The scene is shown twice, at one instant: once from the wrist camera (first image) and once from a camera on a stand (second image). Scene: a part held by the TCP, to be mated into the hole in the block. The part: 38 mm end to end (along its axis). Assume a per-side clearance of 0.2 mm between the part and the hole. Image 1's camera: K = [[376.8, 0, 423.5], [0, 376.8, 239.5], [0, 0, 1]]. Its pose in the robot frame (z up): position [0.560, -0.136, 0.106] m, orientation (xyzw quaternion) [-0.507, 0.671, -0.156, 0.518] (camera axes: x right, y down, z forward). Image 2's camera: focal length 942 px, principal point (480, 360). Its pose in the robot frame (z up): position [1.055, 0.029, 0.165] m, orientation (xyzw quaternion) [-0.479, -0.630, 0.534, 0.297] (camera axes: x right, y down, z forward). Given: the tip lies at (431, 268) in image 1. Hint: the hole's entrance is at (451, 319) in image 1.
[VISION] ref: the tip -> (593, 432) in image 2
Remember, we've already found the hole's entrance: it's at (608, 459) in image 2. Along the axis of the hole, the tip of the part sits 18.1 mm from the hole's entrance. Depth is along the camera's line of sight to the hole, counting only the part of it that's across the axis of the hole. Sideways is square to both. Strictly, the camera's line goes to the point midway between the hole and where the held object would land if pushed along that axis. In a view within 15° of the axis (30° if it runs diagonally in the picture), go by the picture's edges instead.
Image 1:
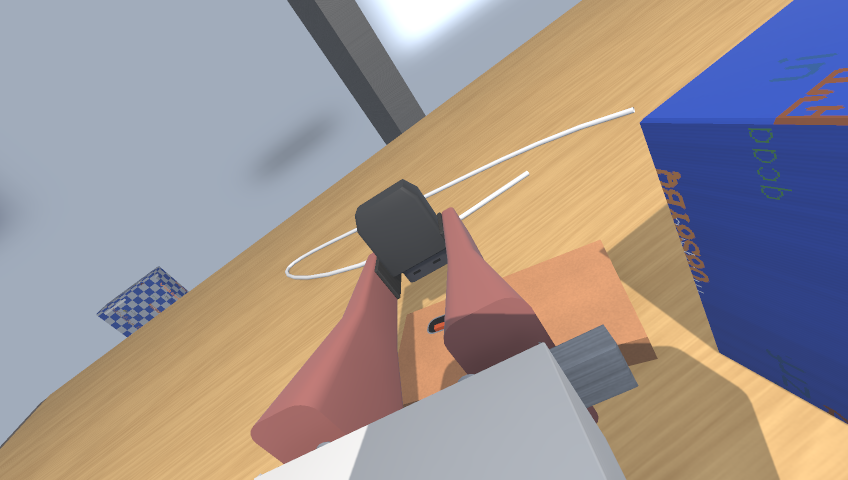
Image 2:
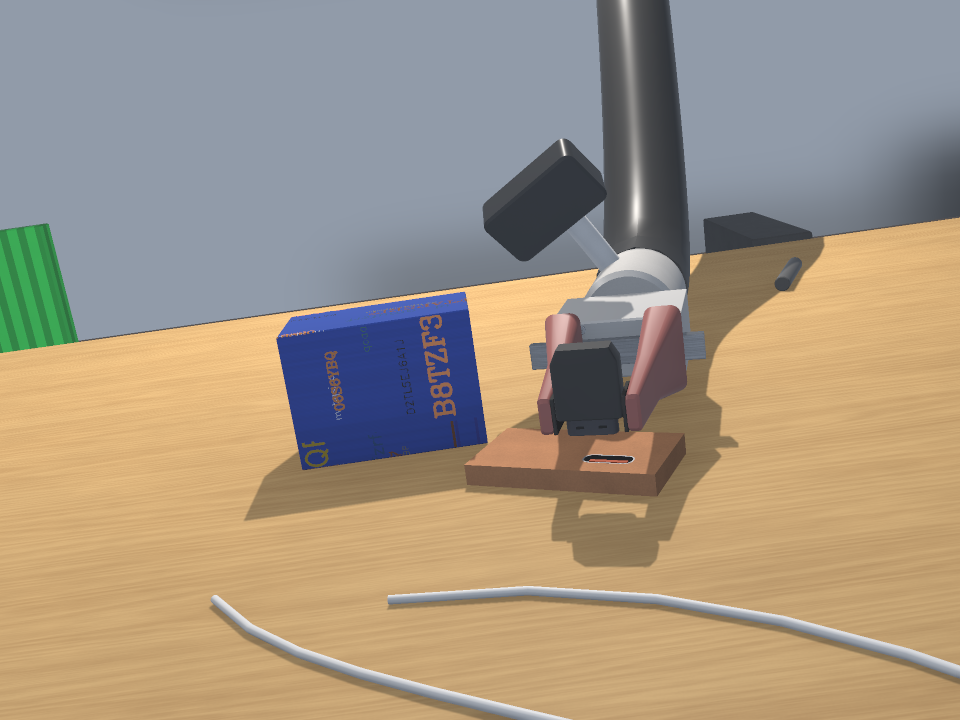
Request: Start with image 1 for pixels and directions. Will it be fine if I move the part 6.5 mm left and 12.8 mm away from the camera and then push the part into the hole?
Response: Not yet. That move goes the wrong way. Twist the part 11° clockwise, as seen from its rear end. Shift the part 6.5 mm left and 12.8 mm towards the camera. Then slide it straight in.
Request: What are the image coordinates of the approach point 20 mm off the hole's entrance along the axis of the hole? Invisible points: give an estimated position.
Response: (425, 286)
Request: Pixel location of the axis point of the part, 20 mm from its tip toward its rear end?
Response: (405, 233)
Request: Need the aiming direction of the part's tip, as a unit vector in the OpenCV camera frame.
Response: [0.53, 0.75, 0.40]
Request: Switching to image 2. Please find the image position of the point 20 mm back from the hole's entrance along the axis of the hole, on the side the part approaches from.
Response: (603, 416)
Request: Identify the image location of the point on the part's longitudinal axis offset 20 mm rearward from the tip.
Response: (588, 387)
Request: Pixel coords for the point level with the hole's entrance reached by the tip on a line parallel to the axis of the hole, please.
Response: (598, 471)
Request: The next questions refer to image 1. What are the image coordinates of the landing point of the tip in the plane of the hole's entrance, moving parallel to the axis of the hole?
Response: (452, 296)
